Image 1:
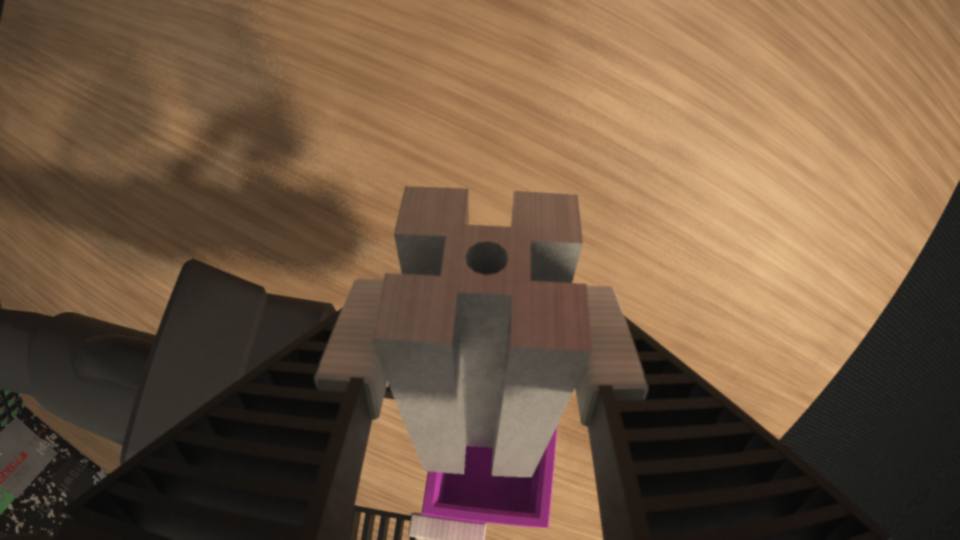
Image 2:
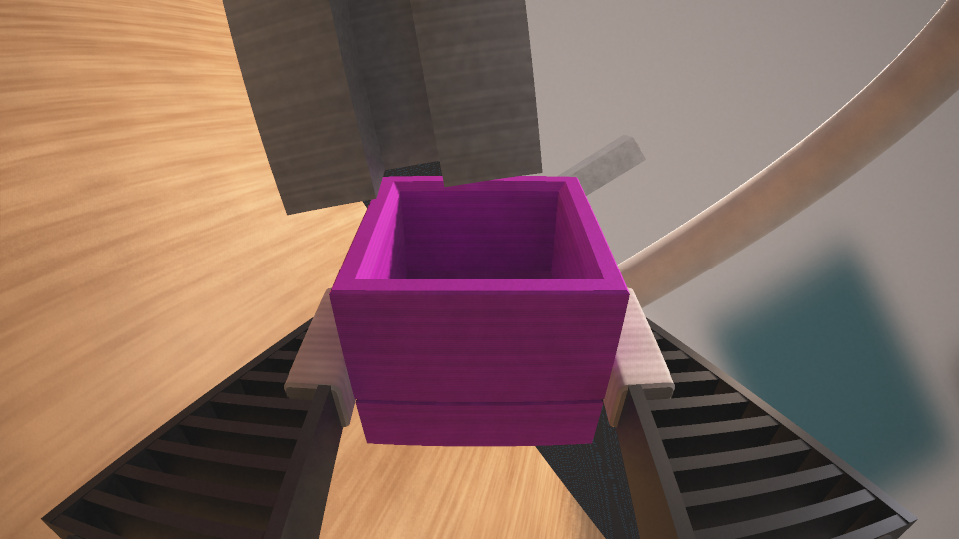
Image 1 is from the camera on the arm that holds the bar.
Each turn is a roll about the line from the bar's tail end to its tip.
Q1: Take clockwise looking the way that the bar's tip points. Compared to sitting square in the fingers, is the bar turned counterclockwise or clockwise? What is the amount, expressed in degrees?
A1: 2° clockwise
